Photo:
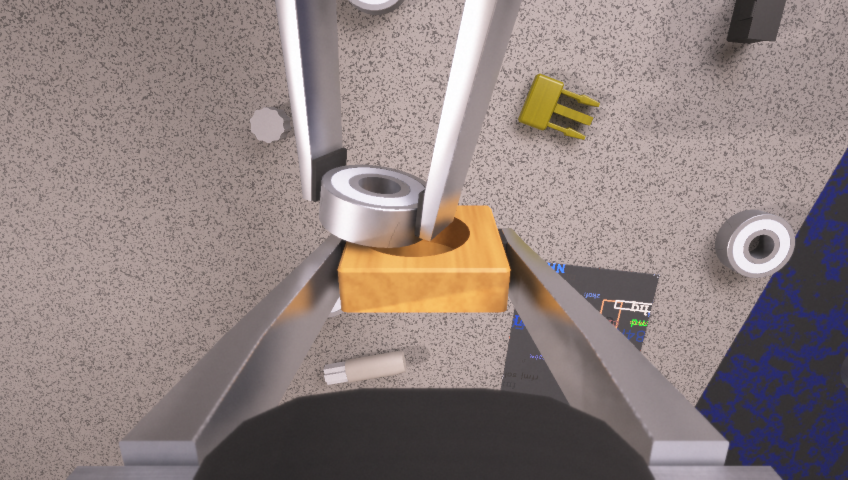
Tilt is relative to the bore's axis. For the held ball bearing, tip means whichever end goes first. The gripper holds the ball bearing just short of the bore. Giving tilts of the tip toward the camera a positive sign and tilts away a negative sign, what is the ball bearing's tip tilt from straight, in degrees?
-2.3°
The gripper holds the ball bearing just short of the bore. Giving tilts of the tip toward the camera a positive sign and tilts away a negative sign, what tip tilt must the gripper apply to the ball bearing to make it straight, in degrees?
+2.3°
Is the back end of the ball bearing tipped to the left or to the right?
right
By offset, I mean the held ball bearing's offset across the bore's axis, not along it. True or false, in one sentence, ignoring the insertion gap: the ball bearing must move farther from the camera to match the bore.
False, it must not move farther from the camera.
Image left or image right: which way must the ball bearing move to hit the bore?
Image right
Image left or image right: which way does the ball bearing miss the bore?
Image left
